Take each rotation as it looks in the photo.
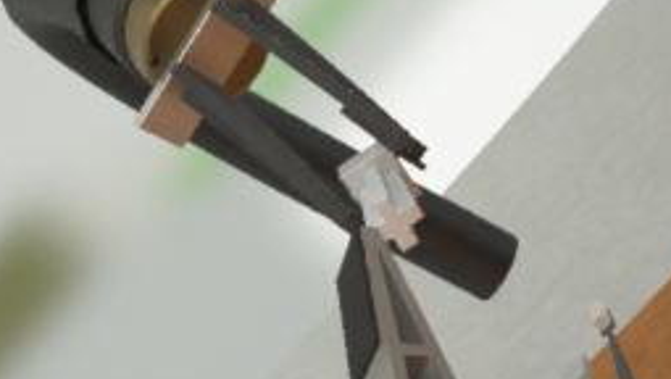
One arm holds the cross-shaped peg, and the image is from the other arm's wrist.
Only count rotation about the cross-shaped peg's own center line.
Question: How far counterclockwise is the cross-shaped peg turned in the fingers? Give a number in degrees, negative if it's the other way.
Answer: -21
